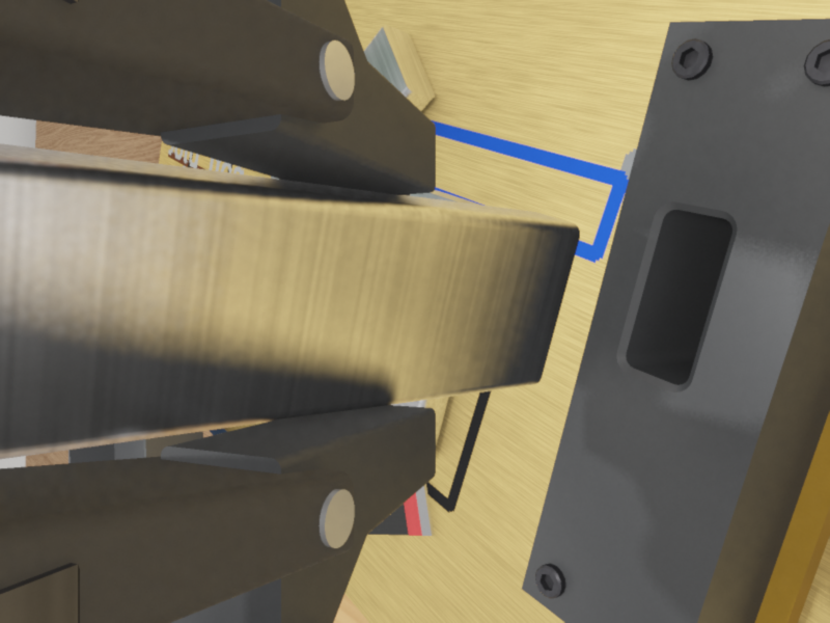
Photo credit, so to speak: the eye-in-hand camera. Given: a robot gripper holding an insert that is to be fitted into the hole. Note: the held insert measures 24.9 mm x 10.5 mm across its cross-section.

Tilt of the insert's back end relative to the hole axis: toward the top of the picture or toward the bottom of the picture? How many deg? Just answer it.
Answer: 1° down
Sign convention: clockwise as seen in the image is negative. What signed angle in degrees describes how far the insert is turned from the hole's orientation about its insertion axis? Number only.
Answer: -2
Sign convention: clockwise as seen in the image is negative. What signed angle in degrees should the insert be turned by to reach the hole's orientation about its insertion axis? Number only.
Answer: 2
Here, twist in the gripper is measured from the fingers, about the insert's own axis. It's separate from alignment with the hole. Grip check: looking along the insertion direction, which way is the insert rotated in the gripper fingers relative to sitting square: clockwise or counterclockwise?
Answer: Clockwise
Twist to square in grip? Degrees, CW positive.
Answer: -19°
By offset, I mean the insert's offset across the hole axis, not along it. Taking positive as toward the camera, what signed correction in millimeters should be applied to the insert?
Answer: +14.7 mm
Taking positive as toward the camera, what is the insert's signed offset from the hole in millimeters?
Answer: -14.7 mm
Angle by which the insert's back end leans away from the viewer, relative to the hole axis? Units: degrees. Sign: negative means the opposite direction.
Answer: +1
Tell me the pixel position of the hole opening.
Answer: (672, 297)
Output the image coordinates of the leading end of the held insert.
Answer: (532, 298)
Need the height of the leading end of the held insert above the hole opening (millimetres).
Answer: 14.3
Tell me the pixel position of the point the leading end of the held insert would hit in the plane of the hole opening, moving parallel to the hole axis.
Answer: (587, 299)
